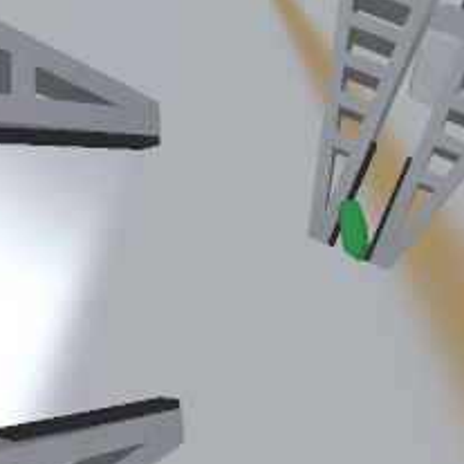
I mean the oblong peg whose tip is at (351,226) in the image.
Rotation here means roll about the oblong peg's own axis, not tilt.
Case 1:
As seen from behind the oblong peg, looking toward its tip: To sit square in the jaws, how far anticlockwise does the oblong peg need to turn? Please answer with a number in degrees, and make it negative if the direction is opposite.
30

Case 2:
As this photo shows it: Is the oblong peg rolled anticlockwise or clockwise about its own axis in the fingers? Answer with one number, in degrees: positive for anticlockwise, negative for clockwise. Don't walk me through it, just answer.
30

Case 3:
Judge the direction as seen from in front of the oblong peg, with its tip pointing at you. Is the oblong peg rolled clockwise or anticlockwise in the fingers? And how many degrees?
30 deg anticlockwise
